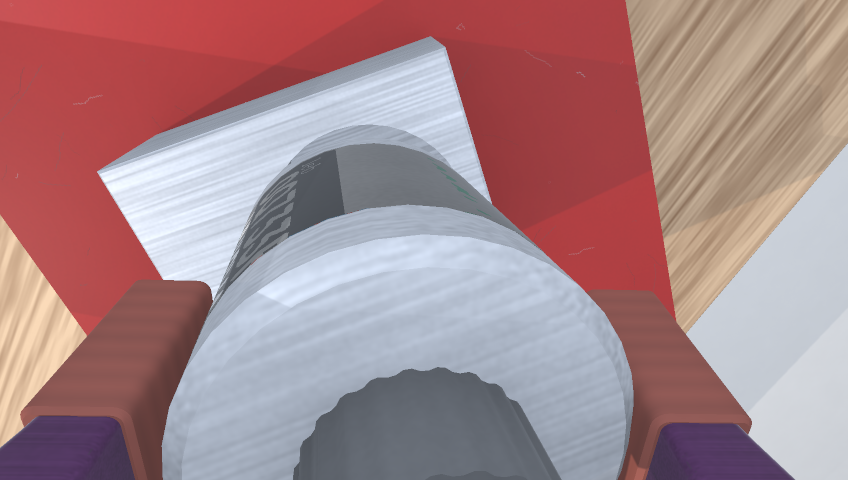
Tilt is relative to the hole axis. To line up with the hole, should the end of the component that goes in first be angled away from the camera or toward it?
toward

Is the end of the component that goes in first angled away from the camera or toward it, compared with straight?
away

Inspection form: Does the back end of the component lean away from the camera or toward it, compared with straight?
The back end leans 4.8° toward the camera.

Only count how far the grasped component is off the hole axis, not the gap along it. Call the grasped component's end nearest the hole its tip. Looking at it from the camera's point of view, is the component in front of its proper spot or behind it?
front

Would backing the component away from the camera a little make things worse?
No

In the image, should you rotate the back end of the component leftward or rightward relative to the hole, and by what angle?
Leftward, 5.4°
